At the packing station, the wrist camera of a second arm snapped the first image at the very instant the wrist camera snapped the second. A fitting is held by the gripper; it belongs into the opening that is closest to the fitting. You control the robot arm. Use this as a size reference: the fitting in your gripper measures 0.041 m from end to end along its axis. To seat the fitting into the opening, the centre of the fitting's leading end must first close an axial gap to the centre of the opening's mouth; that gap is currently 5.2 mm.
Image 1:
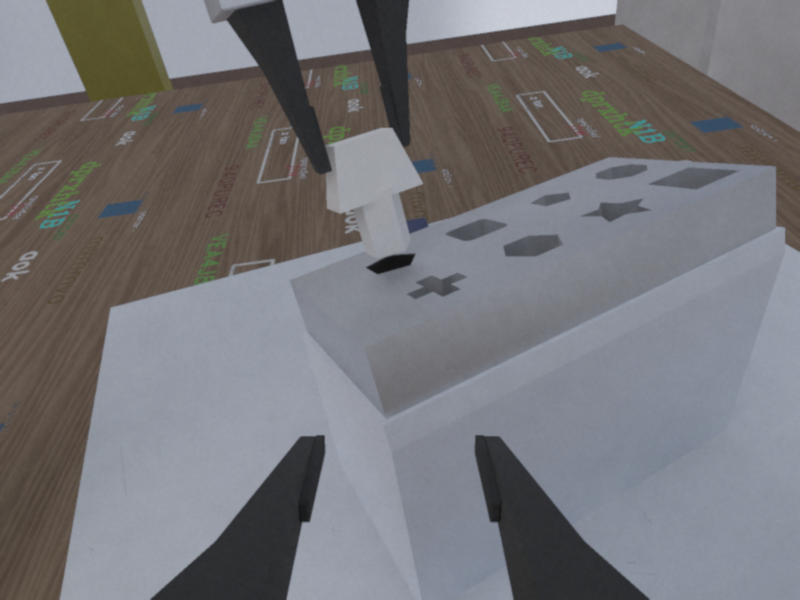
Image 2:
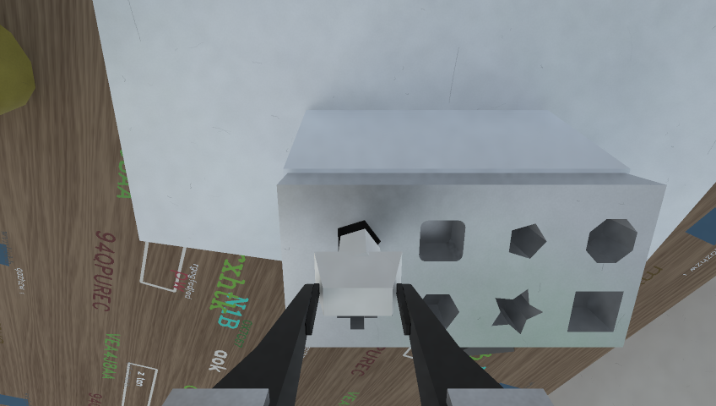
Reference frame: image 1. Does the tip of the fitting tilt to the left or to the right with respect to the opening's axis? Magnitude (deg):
0°
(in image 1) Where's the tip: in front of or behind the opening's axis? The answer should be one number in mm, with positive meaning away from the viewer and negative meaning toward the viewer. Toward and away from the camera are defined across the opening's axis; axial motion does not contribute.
-0.1
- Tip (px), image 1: (389, 249)
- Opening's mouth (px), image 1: (391, 262)
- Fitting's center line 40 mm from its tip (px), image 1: (359, 140)
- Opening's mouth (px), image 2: (357, 241)
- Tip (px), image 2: (358, 246)
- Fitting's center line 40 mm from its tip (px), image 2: (357, 300)
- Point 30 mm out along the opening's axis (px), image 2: (356, 275)
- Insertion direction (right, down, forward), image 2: [0.00, -0.30, 0.96]
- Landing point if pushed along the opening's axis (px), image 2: (358, 242)
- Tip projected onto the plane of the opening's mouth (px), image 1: (393, 262)
